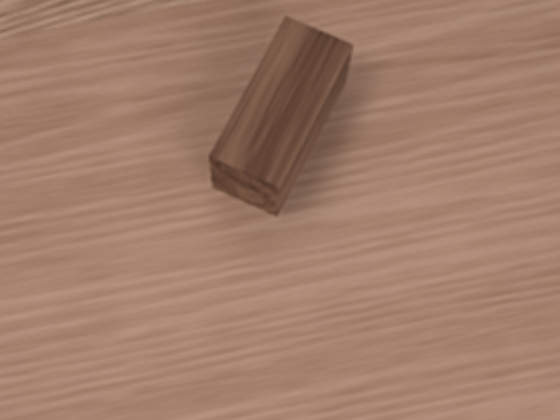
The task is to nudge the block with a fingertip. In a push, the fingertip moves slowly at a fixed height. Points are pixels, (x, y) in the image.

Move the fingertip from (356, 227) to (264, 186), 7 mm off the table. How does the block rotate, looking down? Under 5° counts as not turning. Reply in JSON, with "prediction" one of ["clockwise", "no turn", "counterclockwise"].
{"prediction": "clockwise"}

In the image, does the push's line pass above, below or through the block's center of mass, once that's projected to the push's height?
Below it

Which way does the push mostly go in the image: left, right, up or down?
left
